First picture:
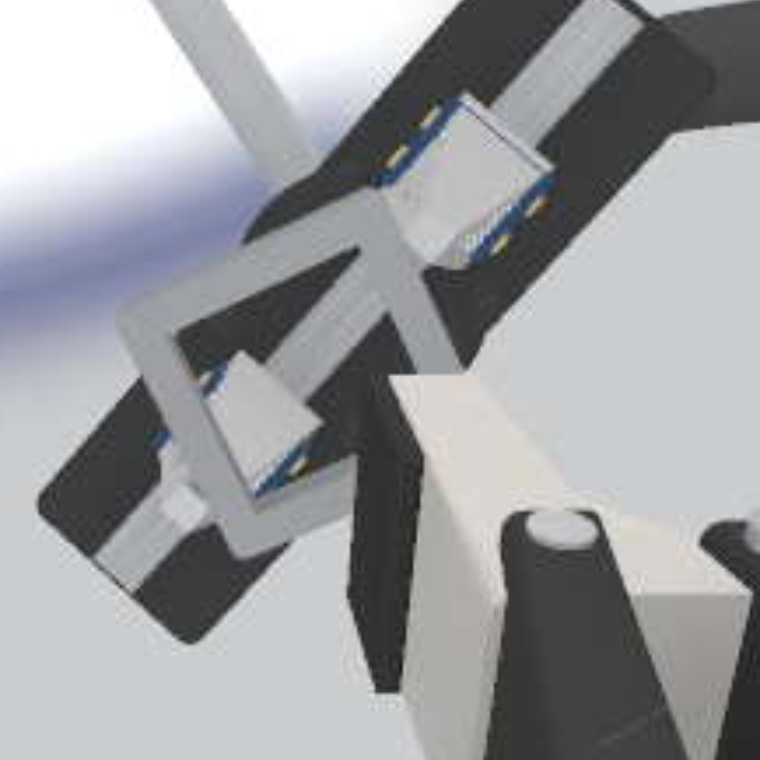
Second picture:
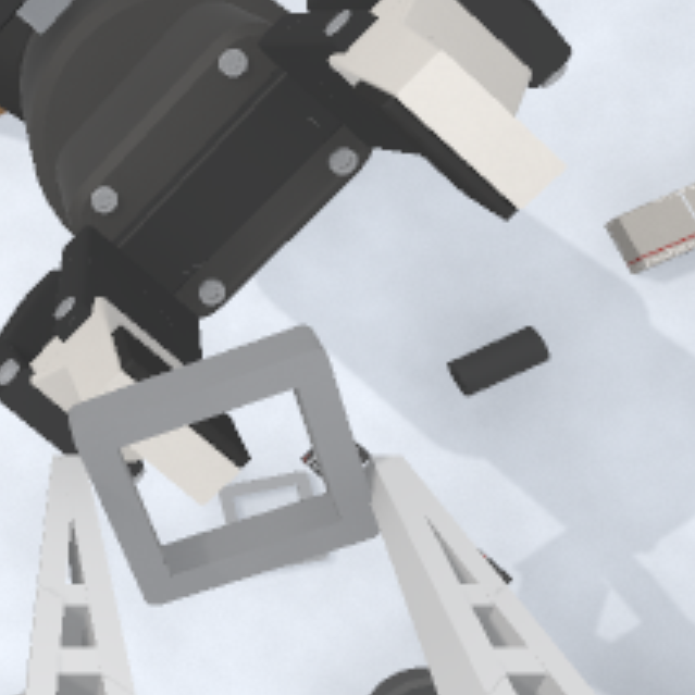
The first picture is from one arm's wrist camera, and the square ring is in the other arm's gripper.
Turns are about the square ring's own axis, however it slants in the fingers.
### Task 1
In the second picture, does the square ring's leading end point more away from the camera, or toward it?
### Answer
away
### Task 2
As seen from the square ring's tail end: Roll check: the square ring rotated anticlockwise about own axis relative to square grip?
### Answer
yes
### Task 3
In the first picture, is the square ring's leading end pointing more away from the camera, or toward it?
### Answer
toward
